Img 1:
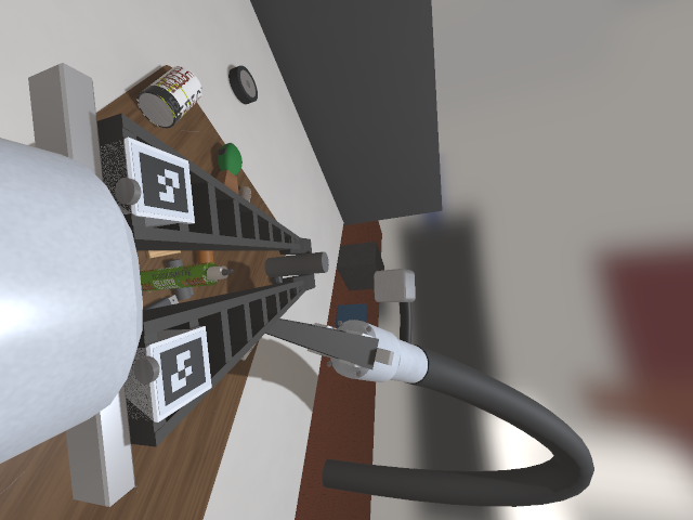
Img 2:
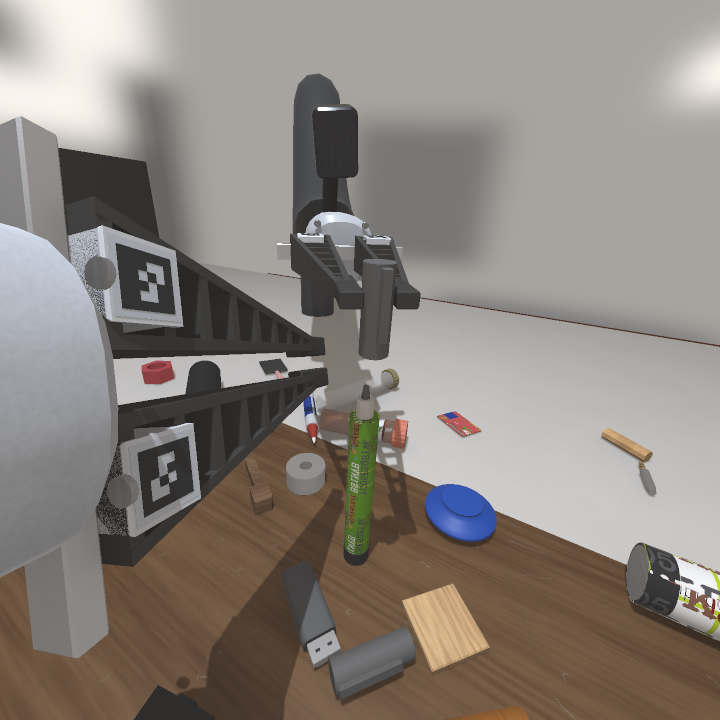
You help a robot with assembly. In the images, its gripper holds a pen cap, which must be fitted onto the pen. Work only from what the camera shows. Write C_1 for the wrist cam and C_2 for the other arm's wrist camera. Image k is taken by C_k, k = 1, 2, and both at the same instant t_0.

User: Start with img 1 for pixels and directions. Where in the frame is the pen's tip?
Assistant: [232, 271]
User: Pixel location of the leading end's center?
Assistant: [269, 267]
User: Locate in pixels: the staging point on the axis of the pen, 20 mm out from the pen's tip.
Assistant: [258, 268]
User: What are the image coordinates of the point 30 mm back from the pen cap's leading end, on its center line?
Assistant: [311, 263]
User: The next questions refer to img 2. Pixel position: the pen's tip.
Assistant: [366, 385]
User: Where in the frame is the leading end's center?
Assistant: [373, 354]
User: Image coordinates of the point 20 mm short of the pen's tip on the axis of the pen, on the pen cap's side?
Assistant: [368, 348]
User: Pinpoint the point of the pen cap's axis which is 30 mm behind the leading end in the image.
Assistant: [378, 285]
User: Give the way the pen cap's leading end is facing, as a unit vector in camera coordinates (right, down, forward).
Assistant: [-0.05, 0.90, 0.43]
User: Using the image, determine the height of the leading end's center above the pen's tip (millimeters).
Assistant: 21 mm
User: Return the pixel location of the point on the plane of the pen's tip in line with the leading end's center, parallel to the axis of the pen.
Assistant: [370, 396]
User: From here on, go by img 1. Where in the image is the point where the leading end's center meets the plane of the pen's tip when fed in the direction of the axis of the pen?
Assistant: [243, 270]
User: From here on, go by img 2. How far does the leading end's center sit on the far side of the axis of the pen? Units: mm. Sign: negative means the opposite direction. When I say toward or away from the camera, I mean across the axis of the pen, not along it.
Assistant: -11
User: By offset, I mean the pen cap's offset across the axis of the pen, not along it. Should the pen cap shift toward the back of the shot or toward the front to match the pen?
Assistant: Toward the back
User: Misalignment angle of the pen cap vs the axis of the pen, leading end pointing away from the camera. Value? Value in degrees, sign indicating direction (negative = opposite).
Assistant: 3
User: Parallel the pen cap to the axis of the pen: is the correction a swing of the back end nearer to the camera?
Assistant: no
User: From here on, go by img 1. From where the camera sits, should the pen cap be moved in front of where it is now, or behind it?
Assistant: in front
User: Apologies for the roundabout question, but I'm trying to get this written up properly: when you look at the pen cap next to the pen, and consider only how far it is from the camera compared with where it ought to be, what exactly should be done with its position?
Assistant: Move it closer to the camera
